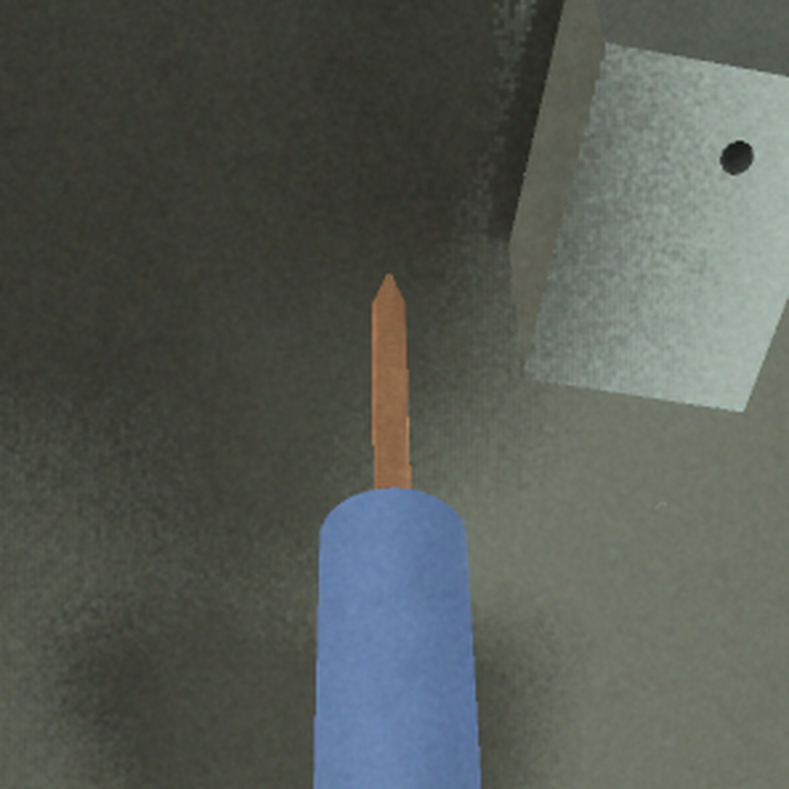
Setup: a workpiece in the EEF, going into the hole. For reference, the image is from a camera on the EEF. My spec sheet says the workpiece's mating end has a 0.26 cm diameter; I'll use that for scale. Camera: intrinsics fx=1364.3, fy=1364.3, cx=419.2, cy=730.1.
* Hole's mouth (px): (737, 158)
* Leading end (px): (388, 275)
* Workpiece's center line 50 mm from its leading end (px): (397, 781)
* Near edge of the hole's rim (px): (735, 141)
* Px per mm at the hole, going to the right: 11.3
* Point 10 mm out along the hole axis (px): (756, 204)
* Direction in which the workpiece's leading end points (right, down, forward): [-0.02, -0.82, 0.57]
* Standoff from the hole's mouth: 19 mm
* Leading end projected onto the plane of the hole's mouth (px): (392, 179)
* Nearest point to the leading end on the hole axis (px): (776, 253)
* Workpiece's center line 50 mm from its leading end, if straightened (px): (374, 681)
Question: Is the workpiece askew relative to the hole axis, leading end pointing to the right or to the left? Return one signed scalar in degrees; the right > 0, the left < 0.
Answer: +1
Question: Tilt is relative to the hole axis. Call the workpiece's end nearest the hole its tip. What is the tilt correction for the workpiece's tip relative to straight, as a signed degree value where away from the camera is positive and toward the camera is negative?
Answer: +11°
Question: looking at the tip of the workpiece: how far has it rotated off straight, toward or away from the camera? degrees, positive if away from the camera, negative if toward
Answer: -11°
